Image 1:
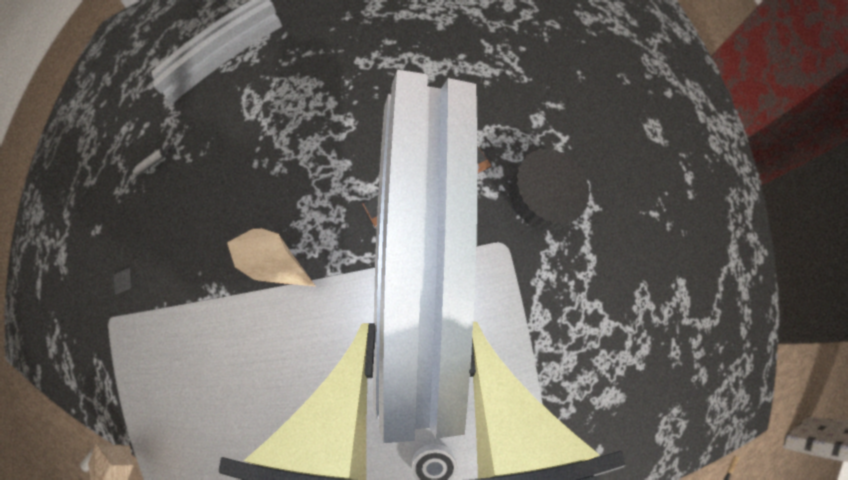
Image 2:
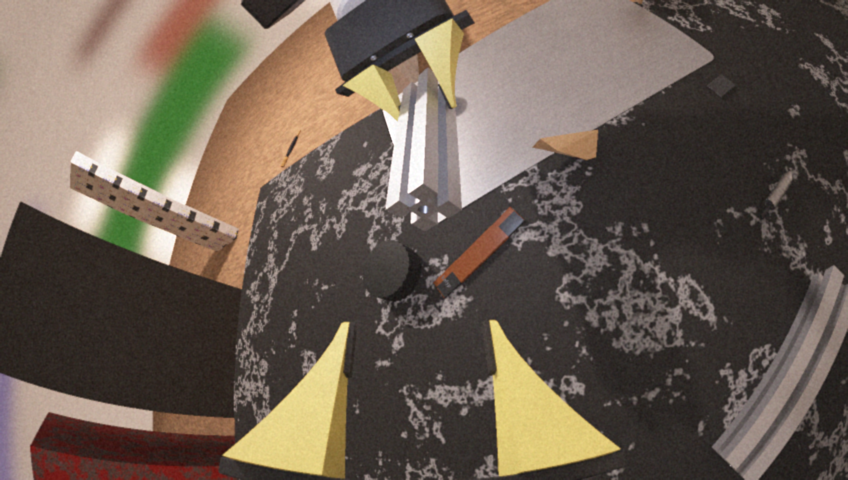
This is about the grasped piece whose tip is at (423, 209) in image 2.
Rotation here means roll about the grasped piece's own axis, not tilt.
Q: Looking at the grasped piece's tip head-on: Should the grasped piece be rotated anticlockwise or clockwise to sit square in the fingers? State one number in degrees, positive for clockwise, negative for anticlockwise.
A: 14

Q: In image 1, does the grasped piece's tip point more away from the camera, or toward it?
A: away

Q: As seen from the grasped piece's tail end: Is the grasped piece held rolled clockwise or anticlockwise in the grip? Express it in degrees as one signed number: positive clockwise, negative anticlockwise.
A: 14

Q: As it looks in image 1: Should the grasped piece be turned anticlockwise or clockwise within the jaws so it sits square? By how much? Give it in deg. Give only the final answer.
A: anticlockwise, 14 deg

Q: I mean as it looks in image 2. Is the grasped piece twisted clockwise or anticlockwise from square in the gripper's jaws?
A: anticlockwise
